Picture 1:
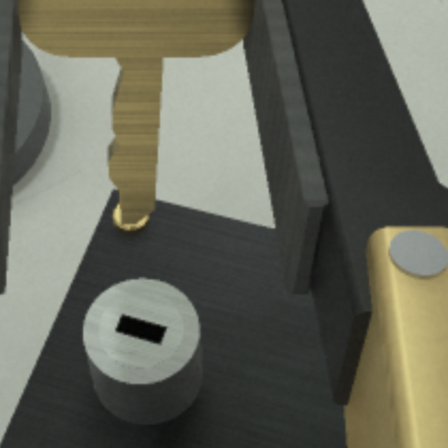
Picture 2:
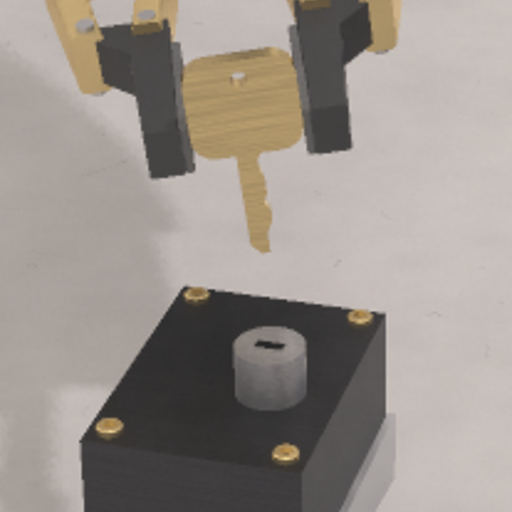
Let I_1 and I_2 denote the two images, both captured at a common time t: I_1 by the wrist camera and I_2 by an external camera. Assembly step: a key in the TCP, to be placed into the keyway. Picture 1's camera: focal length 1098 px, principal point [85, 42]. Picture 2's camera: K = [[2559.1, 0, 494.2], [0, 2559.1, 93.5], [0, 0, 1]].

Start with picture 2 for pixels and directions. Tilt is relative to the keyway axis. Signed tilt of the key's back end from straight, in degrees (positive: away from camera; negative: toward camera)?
-7.3°
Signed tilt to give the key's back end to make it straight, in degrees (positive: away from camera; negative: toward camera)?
+7.3°
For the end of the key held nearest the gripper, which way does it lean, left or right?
left
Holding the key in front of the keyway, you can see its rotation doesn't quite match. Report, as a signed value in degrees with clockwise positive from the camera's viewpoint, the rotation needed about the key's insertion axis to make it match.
+21.7 degrees
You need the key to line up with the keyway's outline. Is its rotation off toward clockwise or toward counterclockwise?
It's off toward counterclockwise.
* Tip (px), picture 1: [127, 217]
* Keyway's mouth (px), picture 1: [140, 329]
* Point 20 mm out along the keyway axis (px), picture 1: [129, 256]
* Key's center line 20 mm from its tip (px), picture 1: [131, 106]
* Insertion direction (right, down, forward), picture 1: [0.11, 0.69, 0.71]
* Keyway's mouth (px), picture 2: [269, 345]
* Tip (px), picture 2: [265, 249]
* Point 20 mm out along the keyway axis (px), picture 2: [267, 274]
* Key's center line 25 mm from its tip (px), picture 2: [252, 165]
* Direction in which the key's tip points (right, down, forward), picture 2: [0.08, 0.82, 0.56]
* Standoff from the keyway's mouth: 0.0277 m
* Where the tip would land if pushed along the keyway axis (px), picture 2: [268, 347]
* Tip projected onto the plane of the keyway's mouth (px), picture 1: [143, 322]
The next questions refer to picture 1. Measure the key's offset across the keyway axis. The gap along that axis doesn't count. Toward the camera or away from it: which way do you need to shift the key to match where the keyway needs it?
Toward
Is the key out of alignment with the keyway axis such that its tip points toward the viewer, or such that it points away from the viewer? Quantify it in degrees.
6.3° toward
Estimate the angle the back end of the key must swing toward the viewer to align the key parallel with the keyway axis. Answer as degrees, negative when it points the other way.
6.3
